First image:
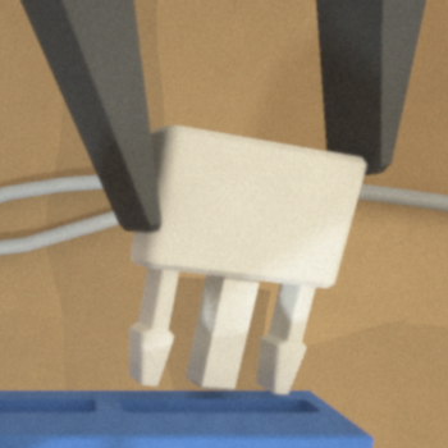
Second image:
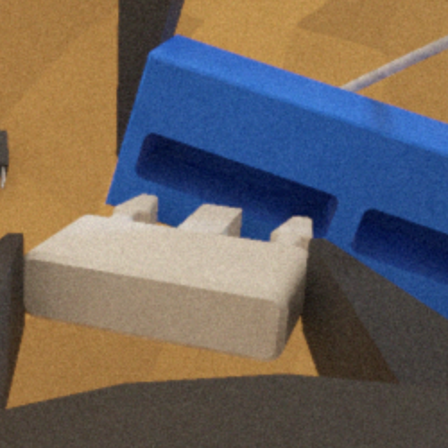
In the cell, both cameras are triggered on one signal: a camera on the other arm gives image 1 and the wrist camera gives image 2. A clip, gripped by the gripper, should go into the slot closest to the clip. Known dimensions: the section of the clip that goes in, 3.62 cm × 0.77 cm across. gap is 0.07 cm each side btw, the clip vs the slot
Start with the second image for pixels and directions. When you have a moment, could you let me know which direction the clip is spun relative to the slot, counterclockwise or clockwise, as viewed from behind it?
Counterclockwise
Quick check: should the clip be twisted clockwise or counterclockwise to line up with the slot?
clockwise
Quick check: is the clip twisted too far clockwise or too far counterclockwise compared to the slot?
counterclockwise
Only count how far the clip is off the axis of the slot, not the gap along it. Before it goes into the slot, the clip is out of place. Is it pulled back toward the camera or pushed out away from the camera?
Pushed out
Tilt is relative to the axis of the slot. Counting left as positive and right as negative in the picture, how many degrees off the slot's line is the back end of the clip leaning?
7.2°
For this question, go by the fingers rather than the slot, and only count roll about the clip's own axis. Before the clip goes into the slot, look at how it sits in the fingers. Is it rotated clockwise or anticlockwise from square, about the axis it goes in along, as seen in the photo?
It's rotated clockwise from square.
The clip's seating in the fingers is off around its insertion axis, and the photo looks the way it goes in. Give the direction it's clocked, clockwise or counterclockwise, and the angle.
clockwise, 2.1°
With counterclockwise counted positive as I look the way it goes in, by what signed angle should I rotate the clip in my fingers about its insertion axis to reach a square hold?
2.1°
